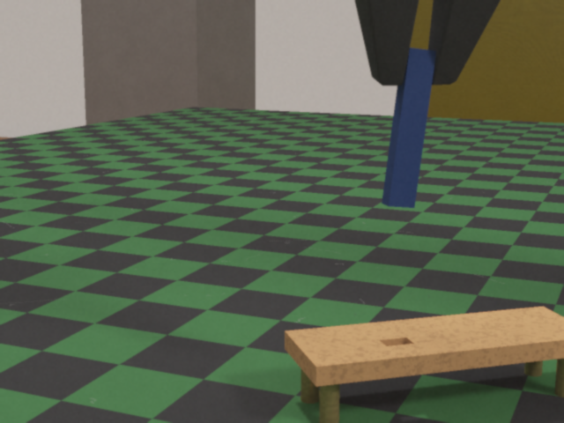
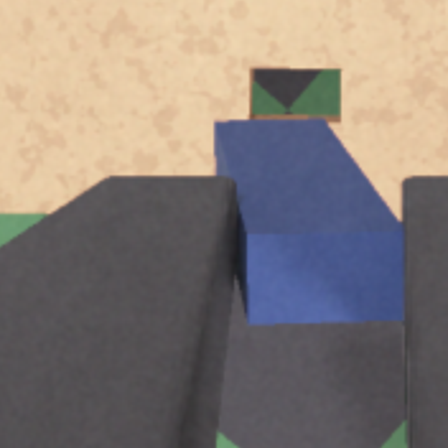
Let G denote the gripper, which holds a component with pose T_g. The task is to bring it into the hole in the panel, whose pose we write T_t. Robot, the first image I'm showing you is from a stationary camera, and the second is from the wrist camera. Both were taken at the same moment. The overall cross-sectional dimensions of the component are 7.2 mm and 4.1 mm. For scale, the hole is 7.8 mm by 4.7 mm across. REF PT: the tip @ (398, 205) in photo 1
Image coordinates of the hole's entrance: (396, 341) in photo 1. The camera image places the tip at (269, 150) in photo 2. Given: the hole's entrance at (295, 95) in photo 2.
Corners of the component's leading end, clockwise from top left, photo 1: (381, 203), (407, 205), (414, 208), (388, 206)
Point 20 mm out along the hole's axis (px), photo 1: (399, 267)
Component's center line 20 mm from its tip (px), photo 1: (408, 126)
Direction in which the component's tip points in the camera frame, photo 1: [-0.11, 0.98, 0.17]
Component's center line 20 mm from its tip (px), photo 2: (293, 203)
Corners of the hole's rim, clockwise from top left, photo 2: (249, 67), (341, 69), (340, 124), (248, 121)
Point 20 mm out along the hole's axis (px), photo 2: (285, 128)
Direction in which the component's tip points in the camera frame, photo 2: [-0.12, -0.11, 0.99]
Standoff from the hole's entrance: 36 mm
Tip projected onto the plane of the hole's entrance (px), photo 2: (290, 85)
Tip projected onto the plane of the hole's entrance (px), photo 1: (393, 340)

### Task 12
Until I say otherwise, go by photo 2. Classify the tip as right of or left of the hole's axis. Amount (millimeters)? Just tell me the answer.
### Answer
0 mm

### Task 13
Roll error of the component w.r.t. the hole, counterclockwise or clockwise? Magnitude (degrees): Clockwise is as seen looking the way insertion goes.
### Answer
1° counterclockwise

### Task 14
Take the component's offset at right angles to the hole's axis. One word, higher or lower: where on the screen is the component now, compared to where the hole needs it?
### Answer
higher

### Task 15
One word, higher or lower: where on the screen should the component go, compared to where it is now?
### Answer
lower

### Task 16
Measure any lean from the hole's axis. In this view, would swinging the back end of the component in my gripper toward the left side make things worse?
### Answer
No

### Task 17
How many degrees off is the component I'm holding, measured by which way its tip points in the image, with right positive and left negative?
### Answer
-7°

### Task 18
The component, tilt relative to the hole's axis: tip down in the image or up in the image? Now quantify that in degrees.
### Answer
0°
